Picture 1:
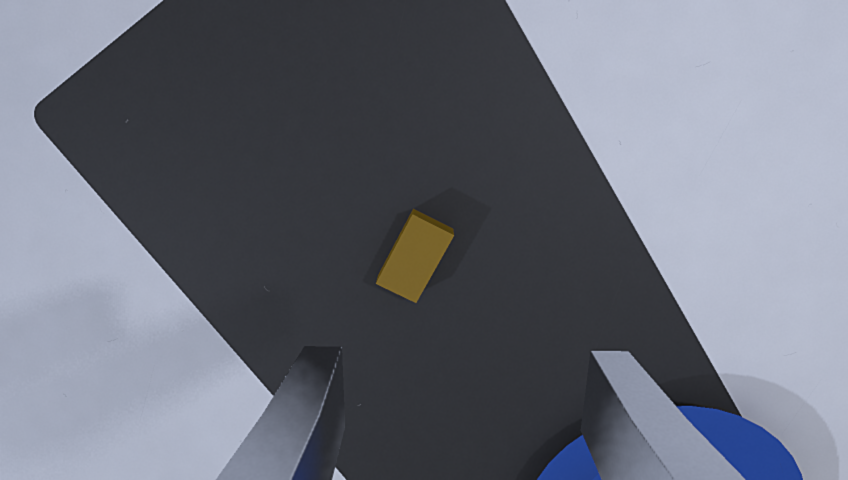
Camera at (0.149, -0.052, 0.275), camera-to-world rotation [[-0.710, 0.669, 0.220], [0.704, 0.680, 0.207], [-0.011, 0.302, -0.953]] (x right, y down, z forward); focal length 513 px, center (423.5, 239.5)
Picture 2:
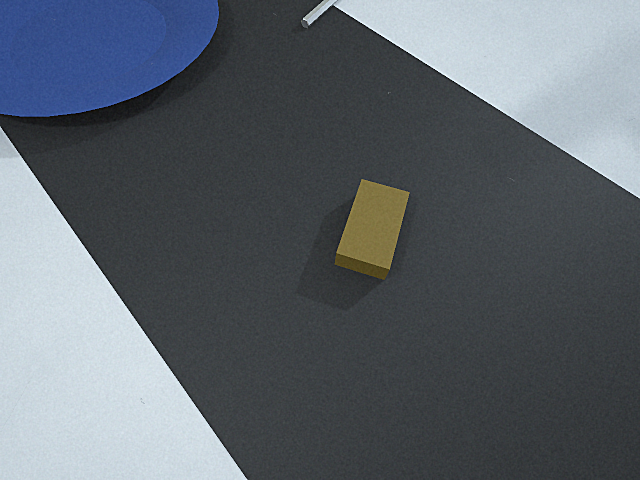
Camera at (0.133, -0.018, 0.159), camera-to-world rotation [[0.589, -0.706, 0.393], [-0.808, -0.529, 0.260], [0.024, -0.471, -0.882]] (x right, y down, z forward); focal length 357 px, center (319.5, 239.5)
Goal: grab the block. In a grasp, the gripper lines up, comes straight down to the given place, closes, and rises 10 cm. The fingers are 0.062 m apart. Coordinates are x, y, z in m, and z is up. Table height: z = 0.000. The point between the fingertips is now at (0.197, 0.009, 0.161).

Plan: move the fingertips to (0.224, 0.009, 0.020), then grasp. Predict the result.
The fingers miss it, and close on air.

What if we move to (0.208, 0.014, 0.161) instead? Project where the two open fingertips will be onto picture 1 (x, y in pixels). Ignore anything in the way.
(327, 426) and (563, 430)

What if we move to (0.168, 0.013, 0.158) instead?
(434, 322) and (681, 326)

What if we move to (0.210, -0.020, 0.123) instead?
(267, 288) and (459, 291)
